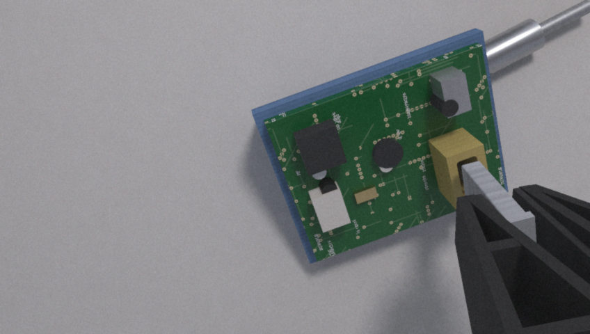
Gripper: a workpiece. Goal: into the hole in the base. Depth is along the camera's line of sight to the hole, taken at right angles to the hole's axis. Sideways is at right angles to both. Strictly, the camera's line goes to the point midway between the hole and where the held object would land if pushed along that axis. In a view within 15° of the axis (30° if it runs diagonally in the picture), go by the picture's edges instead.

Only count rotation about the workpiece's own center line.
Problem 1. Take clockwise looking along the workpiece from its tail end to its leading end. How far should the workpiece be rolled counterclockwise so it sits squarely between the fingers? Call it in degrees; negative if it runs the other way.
-9
